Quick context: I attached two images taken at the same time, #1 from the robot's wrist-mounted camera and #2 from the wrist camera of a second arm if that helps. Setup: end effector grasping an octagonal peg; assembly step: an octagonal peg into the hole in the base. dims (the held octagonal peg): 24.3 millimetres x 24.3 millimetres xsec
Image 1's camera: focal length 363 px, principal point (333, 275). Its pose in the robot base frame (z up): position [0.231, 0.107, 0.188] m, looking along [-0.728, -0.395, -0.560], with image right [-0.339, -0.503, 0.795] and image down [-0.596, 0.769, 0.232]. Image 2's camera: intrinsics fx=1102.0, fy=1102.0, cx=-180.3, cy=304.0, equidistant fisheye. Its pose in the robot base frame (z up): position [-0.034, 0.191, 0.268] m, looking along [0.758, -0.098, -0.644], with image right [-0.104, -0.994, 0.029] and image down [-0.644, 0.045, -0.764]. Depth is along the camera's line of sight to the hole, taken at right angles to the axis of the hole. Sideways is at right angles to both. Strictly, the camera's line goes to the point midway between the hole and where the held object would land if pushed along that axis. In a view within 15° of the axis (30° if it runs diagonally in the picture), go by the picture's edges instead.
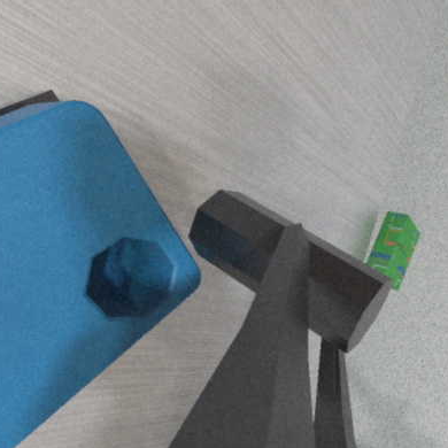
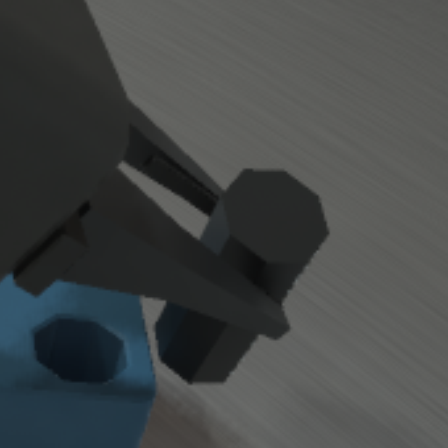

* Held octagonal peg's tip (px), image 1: (218, 223)
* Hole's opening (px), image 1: (135, 279)
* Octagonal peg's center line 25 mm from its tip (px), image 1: (273, 257)
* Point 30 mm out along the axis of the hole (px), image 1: (190, 306)
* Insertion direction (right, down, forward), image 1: [-0.80, -0.23, 0.56]
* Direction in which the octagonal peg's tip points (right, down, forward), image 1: [-0.82, -0.49, 0.29]
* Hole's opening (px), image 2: (81, 347)
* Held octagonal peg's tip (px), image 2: (199, 342)
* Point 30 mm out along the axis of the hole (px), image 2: (102, 258)
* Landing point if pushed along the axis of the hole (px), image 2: (194, 355)
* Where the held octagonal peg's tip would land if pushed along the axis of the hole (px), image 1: (210, 221)
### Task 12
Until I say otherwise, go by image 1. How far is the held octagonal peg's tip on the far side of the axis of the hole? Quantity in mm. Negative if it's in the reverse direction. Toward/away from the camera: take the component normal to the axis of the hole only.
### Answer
18
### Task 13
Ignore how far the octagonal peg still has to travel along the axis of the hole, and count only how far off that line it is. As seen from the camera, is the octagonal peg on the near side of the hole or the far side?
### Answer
far
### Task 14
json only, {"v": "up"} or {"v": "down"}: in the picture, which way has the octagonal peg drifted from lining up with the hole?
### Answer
{"v": "up"}
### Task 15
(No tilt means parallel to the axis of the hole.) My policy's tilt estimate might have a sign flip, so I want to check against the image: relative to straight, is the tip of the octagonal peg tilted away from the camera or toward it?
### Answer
The tip is tilted toward the camera.
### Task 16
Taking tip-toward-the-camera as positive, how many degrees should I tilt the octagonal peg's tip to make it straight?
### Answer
-17 degrees
